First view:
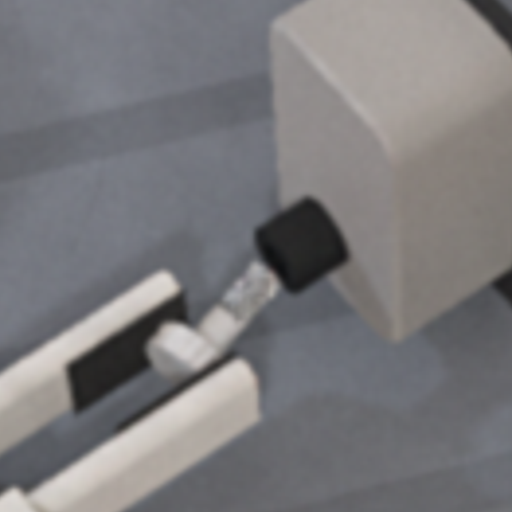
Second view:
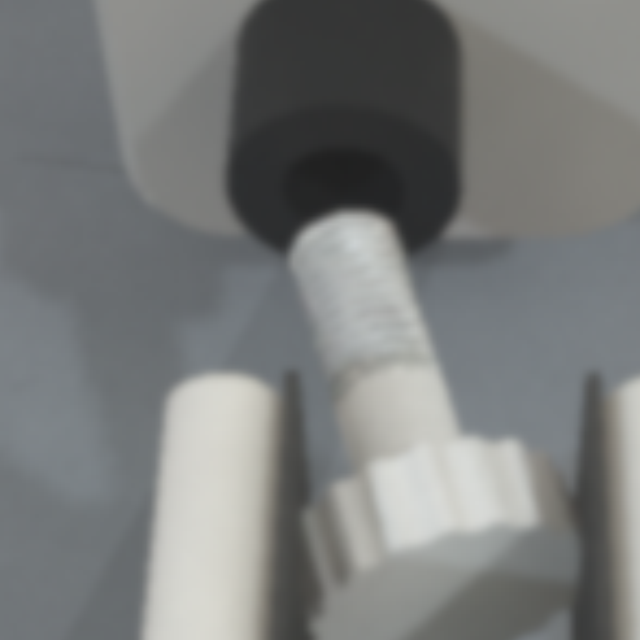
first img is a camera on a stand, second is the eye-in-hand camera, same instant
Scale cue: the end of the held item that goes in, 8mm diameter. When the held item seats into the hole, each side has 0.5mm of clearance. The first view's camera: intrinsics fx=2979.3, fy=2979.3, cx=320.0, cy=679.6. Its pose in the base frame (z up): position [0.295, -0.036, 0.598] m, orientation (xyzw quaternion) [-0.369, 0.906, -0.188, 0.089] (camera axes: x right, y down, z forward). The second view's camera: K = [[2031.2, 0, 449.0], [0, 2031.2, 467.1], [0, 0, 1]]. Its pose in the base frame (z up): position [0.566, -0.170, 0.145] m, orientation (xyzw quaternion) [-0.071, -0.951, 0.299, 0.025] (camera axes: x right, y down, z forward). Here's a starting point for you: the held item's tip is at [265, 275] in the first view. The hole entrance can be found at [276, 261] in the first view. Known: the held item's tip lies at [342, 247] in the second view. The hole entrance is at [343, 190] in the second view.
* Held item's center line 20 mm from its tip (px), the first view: [209, 340]
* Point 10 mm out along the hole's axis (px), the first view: [239, 285]
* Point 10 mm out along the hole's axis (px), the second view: [339, 296]
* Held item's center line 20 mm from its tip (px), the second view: [412, 472]
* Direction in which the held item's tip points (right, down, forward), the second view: [-0.26, -0.82, 0.51]
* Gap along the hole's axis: 3 mm
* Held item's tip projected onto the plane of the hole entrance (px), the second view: [344, 216]
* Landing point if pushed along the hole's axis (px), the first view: [276, 268]
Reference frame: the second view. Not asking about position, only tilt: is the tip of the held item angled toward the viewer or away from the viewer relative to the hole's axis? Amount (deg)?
Toward, 2°
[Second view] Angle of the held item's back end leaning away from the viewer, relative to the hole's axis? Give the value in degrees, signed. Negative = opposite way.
2
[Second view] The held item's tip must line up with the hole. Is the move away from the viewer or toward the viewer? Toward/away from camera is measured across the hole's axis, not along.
Toward
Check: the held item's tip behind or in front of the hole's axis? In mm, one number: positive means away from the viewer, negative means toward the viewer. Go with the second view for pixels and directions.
3
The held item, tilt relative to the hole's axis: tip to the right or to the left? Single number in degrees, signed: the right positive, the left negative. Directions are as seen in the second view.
-16
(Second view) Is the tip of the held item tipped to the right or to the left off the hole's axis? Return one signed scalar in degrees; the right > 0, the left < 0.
-16
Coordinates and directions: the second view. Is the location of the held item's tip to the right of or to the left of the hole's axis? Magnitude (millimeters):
0 mm
